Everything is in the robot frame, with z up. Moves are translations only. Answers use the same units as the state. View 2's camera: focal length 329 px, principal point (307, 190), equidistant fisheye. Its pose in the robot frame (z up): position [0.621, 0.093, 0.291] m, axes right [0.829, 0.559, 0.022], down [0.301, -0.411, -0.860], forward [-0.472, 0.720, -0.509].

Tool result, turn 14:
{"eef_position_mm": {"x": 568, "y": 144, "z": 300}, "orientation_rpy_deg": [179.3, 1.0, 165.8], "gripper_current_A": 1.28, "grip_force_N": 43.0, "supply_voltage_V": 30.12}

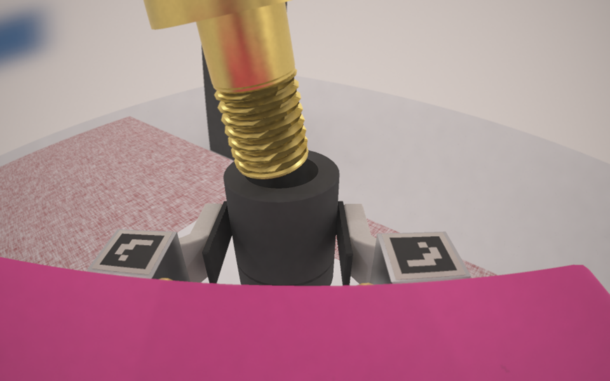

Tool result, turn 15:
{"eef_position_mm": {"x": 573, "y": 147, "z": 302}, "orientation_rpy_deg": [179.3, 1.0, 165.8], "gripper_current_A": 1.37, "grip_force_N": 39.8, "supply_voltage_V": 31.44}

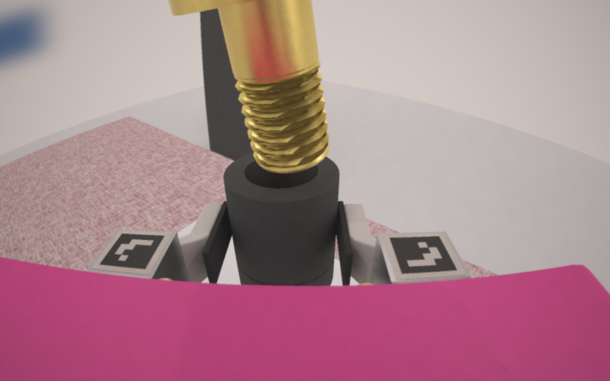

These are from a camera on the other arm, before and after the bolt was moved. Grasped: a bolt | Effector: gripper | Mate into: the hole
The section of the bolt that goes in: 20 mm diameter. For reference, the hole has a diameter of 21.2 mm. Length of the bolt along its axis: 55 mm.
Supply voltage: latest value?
31.44 V
